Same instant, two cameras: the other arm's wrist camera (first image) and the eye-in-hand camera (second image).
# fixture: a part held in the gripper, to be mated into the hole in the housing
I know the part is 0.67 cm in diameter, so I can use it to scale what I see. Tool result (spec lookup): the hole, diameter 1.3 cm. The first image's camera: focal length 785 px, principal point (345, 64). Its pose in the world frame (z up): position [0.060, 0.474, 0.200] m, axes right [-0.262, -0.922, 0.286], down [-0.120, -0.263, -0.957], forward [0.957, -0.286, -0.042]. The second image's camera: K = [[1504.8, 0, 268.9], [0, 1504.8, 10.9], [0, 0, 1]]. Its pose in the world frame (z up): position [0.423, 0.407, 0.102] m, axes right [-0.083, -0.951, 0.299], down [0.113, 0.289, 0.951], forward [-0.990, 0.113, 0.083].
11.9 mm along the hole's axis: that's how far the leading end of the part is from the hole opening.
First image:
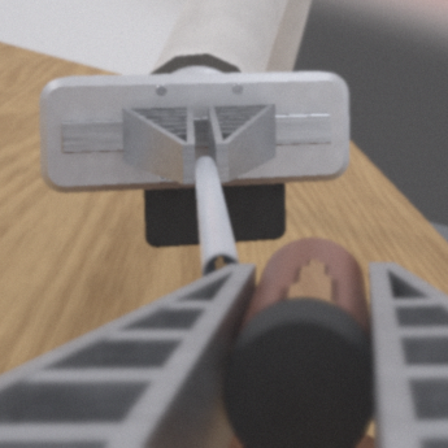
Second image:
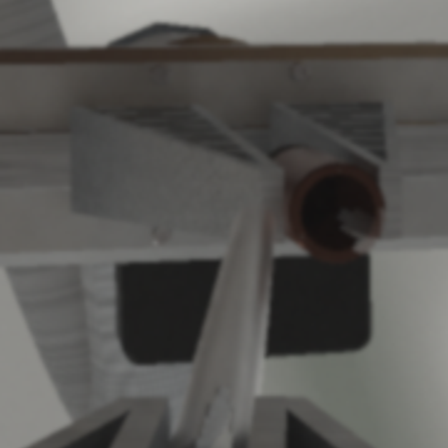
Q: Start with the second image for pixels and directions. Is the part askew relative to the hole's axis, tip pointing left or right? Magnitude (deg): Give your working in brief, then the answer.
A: Tip at (255, 224)
50 mm back along its center line: (244, 283)
If it were straight, that would be at (319, 277)
The difference has a component of 74.6 px left
At about 7.83 px/mm, that's 74.6 / 7.83 = 9.5 mm
Its rear end leans asin(9.5 / 50) = 11° that way, so its tip points right
Answer: Right, 11°
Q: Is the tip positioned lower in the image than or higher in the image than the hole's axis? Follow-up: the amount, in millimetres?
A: Lower, 0.1 mm
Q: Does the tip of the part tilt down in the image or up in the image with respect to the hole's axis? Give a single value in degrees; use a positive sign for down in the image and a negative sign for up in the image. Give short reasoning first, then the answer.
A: Tip at (255, 224)
50 mm back along its center line: (244, 283)
If it were straight, that would be at (319, 277)
The difference has a component of 4.6 px down in the image
At about 7.97 px/mm, that's 4.6 / 7.97 = 0.6 mm
Its rear end leans asin(0.6 / 50) = 1° that way, so its tip points up in the image
Answer: -1
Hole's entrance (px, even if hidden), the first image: (312, 289)
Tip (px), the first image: (221, 271)
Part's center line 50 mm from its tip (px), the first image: (212, 213)
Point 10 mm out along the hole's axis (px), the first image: (314, 272)
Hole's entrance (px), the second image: (338, 212)
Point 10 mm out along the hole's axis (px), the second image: (351, 220)
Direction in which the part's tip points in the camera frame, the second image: [0.02, 0.00, 1.00]
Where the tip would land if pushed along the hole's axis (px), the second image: (243, 215)
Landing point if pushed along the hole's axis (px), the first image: (210, 292)
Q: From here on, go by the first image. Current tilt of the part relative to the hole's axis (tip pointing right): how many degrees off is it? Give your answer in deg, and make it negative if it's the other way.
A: 11
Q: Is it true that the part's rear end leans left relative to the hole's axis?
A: Yes
